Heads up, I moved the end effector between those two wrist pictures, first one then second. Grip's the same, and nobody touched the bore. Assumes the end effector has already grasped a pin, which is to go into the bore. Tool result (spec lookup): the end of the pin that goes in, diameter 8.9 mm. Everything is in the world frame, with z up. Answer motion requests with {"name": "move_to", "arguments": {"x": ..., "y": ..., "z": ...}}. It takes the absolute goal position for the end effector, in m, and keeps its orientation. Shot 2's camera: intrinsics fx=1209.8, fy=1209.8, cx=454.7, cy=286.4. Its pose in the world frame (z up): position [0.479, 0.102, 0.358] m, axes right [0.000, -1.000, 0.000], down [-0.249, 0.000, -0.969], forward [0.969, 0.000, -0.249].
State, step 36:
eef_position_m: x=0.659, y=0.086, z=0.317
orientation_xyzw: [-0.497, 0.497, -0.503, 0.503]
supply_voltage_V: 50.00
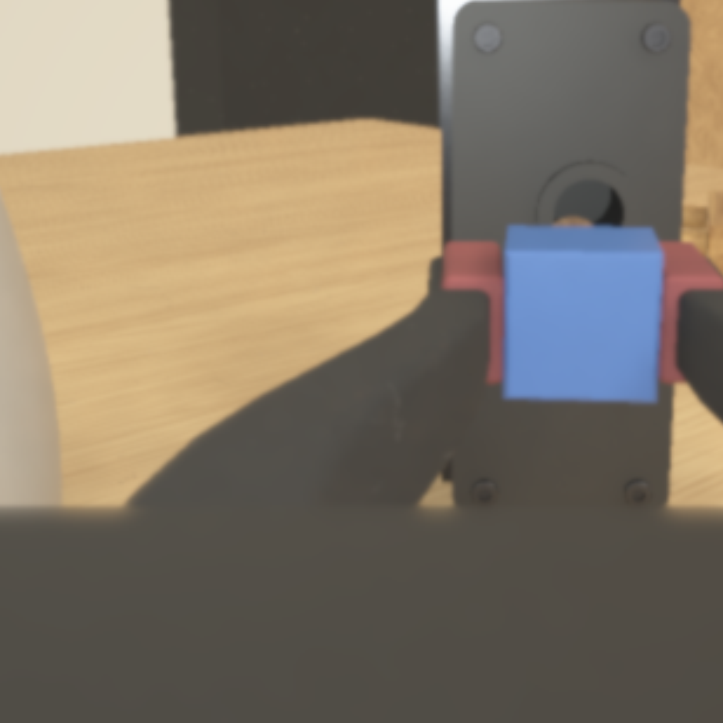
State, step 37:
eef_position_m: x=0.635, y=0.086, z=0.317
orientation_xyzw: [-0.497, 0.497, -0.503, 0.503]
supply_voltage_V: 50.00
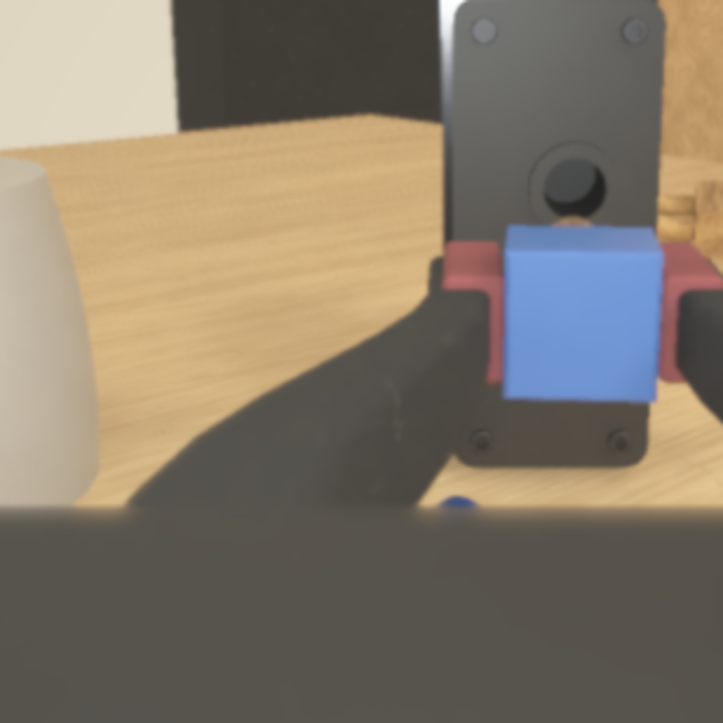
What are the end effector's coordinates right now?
x=0.635, y=0.086, z=0.317
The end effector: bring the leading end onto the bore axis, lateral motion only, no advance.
{"name": "move_to", "arguments": {"x": 0.635, "y": 0.082, "z": 0.320}}
